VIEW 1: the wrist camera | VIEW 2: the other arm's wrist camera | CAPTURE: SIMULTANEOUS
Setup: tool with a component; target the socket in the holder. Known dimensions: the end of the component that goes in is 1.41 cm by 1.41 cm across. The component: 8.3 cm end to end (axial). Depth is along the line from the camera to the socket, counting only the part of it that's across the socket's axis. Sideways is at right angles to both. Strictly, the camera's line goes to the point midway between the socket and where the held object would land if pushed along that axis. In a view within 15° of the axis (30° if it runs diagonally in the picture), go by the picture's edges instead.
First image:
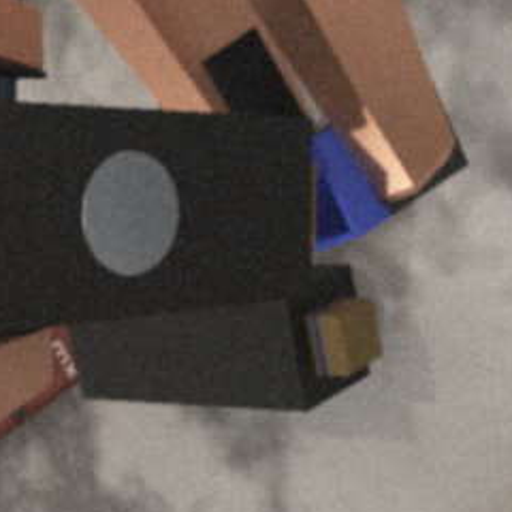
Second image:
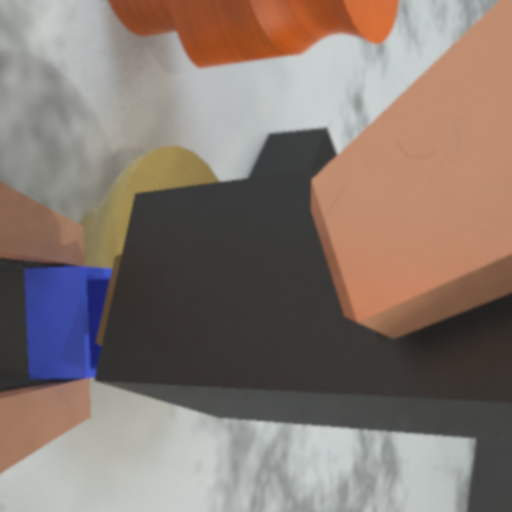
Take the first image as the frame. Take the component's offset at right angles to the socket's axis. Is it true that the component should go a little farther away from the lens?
Yes
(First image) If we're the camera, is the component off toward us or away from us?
toward us
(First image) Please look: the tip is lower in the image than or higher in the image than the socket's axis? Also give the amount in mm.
1 mm higher
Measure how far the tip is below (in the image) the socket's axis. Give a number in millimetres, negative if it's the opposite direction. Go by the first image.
-1
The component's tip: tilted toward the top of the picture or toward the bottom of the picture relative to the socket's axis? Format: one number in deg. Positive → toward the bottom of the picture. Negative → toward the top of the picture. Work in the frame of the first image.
18
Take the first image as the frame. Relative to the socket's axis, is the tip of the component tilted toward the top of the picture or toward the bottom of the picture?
down
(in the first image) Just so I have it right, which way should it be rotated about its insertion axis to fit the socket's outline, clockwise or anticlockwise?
Anticlockwise
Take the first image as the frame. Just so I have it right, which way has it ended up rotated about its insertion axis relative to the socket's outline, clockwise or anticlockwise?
Clockwise
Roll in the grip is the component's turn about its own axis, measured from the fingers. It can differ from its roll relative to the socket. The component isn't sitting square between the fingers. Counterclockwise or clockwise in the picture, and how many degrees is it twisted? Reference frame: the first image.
Clockwise, 2°
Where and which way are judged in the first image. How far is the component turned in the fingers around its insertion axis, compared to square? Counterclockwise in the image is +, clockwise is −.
-2°
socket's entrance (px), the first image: [298, 202]
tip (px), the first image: [283, 203]
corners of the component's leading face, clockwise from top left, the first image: [252, 160], [316, 161], [315, 248], [252, 244]
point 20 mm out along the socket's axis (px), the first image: [223, 245]
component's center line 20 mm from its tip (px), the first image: [190, 206]
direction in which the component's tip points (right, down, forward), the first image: [0.62, -0.05, 0.78]
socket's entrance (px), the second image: [113, 321]
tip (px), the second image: [137, 312]
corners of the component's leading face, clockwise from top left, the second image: [114, 258], [175, 285], [159, 364], [96, 342]
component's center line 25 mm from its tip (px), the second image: [257, 310]
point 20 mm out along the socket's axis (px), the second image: [227, 318]
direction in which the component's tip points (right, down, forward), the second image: [-0.81, -0.03, 0.59]
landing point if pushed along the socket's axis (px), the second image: [109, 313]
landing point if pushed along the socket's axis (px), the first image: [301, 193]
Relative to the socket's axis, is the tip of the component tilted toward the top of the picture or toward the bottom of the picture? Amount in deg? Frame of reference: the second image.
1° up
